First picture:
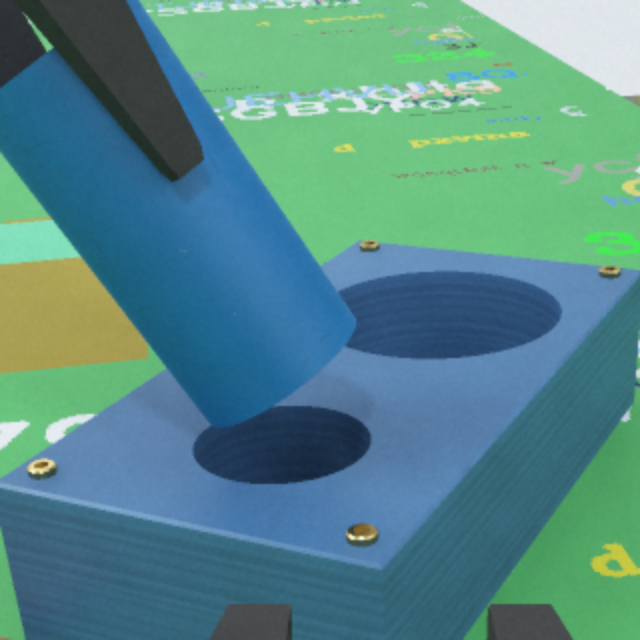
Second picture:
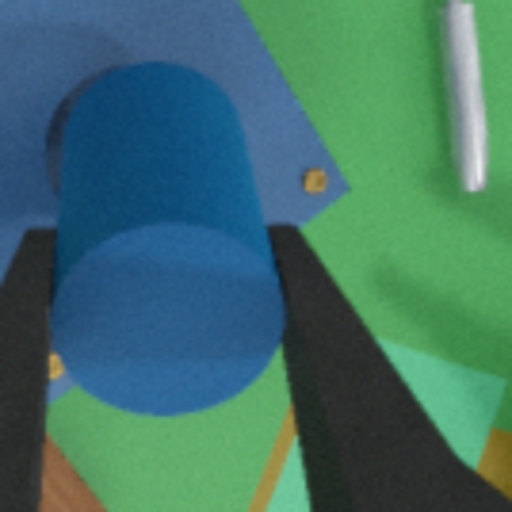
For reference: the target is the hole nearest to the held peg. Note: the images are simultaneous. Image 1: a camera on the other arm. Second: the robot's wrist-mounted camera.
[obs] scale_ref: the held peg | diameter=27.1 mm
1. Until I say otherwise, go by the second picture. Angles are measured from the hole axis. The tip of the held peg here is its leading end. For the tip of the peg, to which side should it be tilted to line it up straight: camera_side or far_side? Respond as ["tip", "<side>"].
["tip", "camera_side"]
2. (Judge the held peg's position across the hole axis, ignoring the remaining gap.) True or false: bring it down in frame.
True
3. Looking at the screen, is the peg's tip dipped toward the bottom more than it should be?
No
